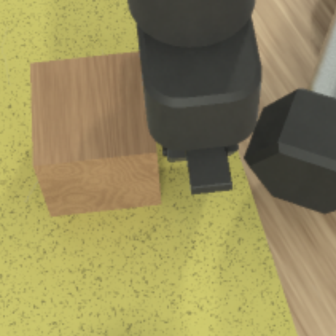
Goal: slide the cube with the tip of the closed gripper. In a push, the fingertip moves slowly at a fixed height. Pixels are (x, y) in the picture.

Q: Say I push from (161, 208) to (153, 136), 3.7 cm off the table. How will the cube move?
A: It slides, and turns counterclockwise by about 30° (seen from above).

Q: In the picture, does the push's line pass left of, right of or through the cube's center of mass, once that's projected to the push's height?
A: Right of it

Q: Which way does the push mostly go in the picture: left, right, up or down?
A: up
